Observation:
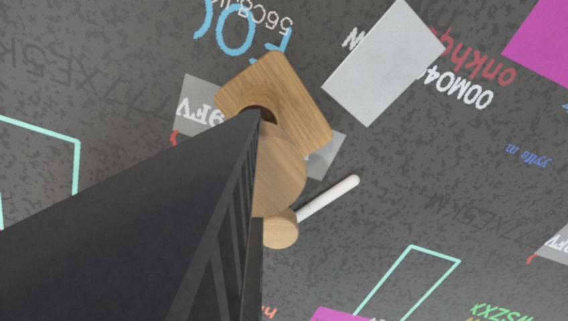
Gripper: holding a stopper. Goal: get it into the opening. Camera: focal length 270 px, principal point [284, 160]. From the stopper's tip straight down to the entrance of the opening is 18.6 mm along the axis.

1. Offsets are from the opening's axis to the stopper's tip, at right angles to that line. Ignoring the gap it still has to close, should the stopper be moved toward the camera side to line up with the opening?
No
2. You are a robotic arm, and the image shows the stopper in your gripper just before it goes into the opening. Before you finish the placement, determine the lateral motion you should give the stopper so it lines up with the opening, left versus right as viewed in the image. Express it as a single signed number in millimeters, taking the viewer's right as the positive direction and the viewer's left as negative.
+4 mm
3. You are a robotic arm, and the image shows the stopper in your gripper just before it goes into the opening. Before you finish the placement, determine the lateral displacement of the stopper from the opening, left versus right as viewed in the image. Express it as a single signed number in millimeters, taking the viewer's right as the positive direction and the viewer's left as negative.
-4 mm
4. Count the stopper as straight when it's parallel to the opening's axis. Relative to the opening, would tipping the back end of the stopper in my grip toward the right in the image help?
No
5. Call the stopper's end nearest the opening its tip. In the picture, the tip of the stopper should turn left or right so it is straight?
right
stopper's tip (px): [246, 132]
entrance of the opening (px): [256, 125]
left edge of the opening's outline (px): [234, 120]
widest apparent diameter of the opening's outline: 43 px
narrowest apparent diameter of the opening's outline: 40 px
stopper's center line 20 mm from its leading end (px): [252, 150]
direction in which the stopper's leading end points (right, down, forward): [-0.24, -0.46, 0.86]
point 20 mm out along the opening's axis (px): [253, 140]
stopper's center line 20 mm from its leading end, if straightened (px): [241, 150]
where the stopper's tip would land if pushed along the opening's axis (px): [250, 119]
